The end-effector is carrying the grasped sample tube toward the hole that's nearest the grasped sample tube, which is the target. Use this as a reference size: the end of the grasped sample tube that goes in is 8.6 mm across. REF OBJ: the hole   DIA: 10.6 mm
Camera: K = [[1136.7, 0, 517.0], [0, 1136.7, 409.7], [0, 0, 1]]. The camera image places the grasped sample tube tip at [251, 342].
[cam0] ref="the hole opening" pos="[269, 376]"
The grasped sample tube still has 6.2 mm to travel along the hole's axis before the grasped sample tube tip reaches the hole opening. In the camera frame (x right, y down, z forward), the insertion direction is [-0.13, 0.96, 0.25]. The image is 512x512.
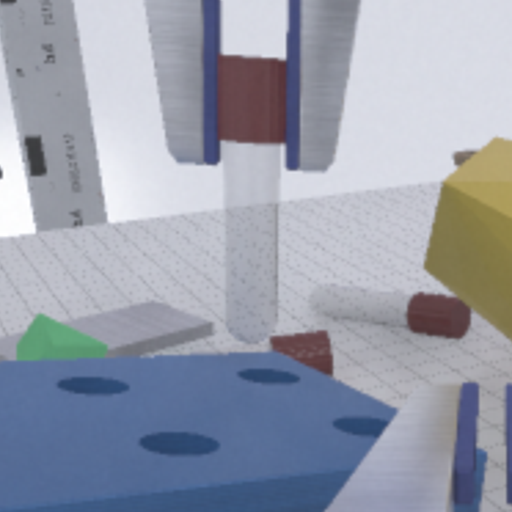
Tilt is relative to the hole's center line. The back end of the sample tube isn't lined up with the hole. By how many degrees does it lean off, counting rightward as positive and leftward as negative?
-4°
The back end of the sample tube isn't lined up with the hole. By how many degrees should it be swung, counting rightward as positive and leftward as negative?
+4°
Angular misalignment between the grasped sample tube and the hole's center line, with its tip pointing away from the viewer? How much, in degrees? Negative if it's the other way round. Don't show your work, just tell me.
1
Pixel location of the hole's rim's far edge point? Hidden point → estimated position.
[269, 369]
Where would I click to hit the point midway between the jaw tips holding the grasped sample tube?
[252, 167]
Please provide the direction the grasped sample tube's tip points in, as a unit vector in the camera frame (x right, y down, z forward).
[-0.07, 0.96, 0.28]
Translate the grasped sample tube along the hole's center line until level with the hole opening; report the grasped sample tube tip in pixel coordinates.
[248, 377]
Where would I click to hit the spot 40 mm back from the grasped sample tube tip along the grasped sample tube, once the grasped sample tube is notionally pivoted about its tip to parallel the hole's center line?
[269, 97]
